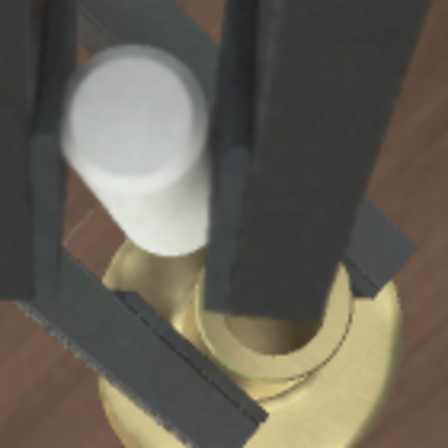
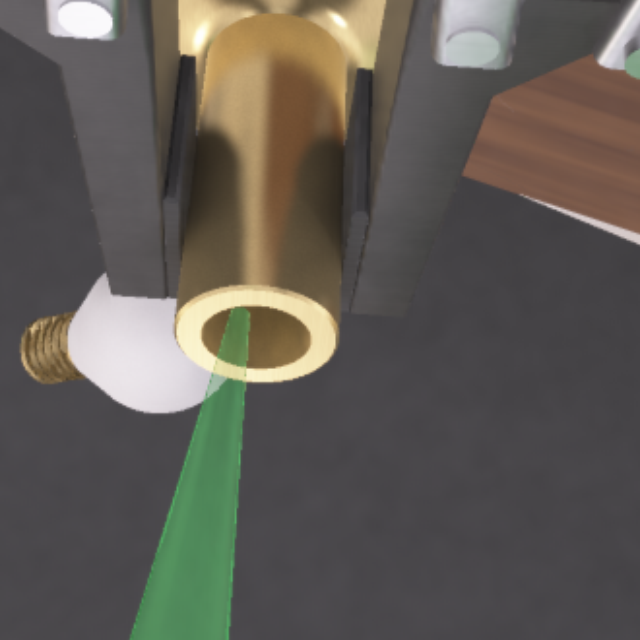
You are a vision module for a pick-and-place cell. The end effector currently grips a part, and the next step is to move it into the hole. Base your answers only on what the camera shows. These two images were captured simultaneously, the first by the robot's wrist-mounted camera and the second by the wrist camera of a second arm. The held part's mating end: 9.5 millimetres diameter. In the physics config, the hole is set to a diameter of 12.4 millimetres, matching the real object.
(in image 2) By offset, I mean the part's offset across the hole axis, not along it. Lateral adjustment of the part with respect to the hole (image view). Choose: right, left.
Right

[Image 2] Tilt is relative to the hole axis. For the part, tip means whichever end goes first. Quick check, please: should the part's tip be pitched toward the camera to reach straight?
Yes

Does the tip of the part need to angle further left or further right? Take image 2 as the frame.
Further left

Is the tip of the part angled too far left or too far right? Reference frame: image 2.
Too far right

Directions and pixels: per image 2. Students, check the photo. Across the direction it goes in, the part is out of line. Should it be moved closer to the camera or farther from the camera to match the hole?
Farther

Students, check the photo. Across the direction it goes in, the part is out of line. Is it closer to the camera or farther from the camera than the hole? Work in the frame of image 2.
Closer
